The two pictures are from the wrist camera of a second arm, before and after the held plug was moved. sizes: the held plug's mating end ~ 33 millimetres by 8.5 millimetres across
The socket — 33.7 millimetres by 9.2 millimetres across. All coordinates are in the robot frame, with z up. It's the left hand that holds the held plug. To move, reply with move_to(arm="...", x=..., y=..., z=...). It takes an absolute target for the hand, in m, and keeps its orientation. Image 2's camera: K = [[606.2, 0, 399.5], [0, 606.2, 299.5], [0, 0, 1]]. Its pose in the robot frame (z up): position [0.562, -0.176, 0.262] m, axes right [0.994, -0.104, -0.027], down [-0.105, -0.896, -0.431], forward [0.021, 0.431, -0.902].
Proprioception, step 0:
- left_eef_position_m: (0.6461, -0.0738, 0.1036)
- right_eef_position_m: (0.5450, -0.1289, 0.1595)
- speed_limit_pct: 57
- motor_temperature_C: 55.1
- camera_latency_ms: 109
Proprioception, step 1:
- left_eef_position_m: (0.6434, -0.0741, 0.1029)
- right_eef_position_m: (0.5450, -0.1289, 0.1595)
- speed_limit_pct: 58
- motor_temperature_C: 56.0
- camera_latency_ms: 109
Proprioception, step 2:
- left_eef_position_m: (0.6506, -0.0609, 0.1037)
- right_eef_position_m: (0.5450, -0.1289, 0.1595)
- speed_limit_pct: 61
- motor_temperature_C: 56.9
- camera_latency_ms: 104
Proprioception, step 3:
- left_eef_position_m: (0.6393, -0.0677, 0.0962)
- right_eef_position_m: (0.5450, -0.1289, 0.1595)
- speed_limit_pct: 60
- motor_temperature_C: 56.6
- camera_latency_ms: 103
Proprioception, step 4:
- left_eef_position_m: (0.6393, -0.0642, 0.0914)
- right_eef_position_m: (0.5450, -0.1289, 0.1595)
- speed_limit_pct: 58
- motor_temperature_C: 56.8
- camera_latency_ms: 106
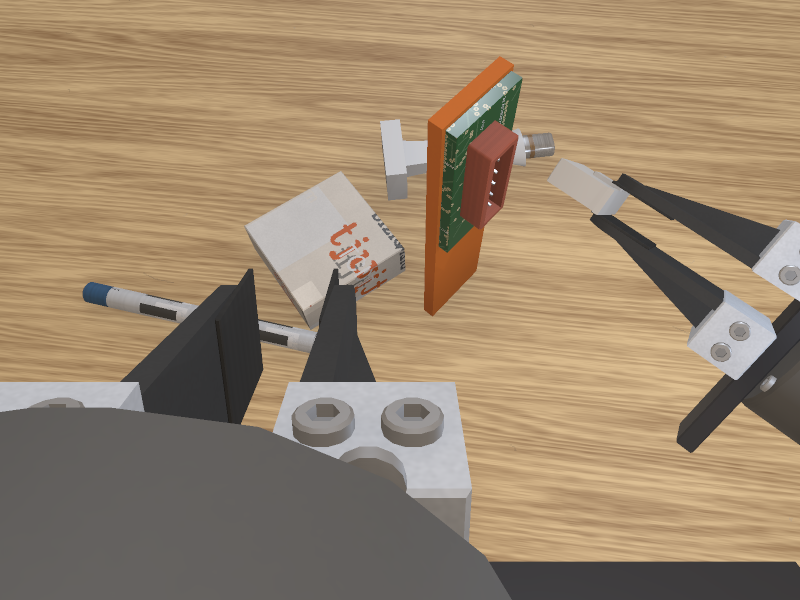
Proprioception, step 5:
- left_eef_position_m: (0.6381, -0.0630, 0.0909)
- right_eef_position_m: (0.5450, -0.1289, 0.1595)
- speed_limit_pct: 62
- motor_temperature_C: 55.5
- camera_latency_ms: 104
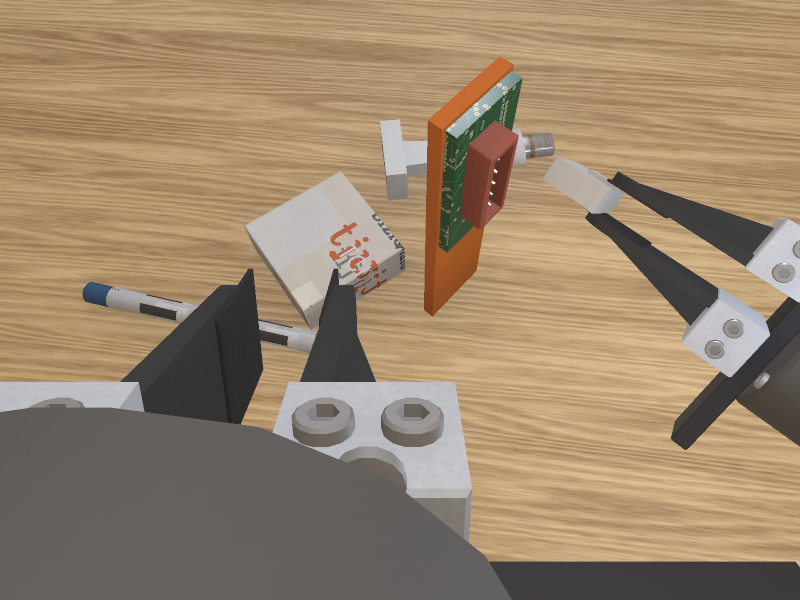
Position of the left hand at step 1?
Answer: (0.6434, -0.0741, 0.1029)

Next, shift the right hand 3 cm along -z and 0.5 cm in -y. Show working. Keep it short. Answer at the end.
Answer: Now at (0.5450, -0.1289, 0.1595)
Move by (0.0000, -0.0050, -0.0300)
x: 0.5450 + 0.0000 = 0.5450
y: -0.1289 - 0.0050 = -0.1339
z: 0.1595 - 0.0300 = 0.1295
Answer: move_to(arm="right", x=0.5450, y=-0.1339, z=0.1295)

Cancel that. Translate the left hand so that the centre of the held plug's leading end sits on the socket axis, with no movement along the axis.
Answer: move_to(arm="left", x=0.6180, y=-0.0809, z=0.1019)
